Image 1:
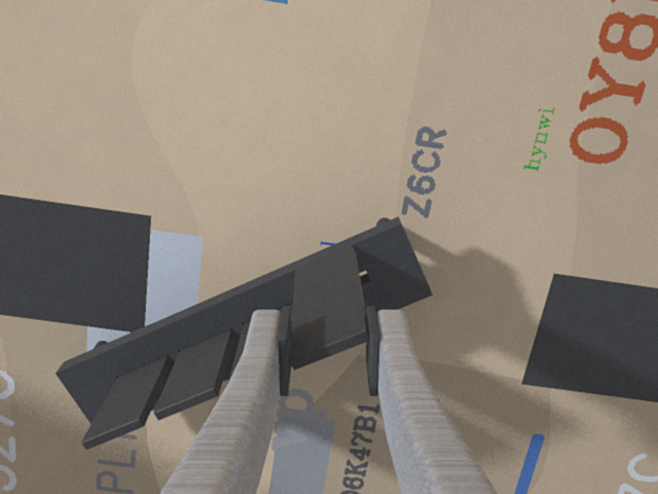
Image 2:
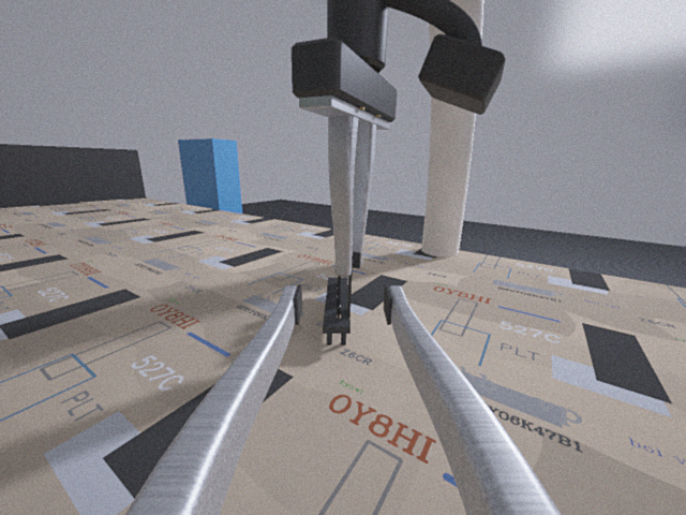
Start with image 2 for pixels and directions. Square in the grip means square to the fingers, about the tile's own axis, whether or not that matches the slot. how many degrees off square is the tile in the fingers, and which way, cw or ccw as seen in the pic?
23° ccw
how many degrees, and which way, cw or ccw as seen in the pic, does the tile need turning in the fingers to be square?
23° cw
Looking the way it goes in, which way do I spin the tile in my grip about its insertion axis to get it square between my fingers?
Clockwise
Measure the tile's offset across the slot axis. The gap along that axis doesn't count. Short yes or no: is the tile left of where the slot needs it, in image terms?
No
